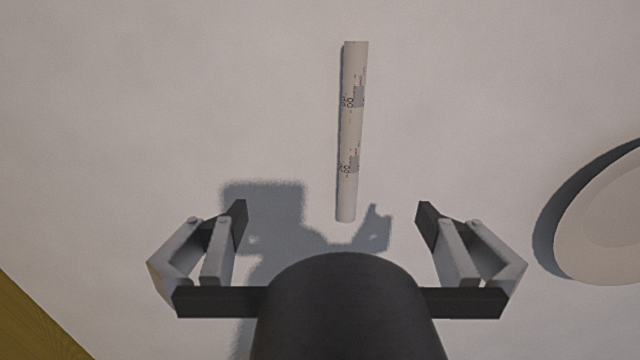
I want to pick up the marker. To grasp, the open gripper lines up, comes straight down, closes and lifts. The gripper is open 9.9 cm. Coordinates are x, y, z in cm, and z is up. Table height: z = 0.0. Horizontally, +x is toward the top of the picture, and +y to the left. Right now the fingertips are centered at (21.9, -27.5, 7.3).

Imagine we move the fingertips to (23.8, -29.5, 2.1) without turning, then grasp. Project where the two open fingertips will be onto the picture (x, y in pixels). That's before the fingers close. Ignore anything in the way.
(287, 146) and (424, 148)

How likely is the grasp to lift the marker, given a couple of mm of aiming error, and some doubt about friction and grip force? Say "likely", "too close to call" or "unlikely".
unlikely

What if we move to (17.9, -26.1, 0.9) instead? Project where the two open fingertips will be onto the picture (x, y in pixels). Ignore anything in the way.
(252, 206) and (367, 207)

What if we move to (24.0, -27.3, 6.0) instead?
(244, 167) and (411, 169)

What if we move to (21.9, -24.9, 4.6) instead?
(217, 187) and (364, 189)

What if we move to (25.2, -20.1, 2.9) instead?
(143, 132) and (292, 134)

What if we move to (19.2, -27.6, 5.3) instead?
(259, 225) and (400, 226)

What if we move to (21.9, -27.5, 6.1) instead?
(252, 198) and (410, 200)

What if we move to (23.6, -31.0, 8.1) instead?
(305, 191) and (491, 193)
